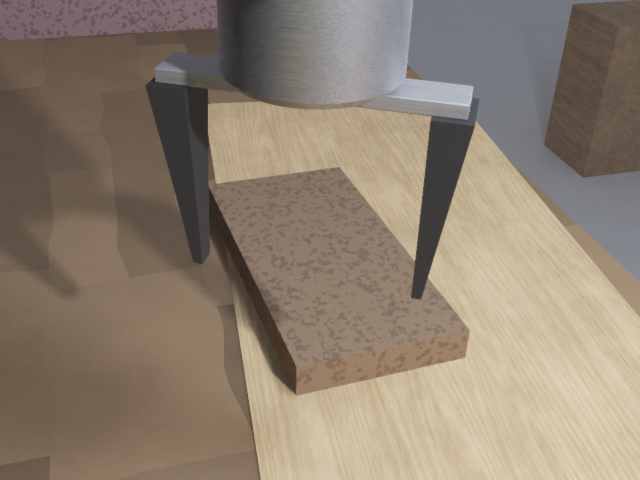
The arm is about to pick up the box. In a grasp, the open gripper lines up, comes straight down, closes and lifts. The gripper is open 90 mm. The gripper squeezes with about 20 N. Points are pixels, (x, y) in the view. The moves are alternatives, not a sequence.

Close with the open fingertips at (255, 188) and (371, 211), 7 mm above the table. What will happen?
It slips out as the fingers close.

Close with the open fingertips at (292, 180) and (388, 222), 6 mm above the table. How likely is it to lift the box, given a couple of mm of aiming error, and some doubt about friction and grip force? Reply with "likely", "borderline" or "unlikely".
unlikely
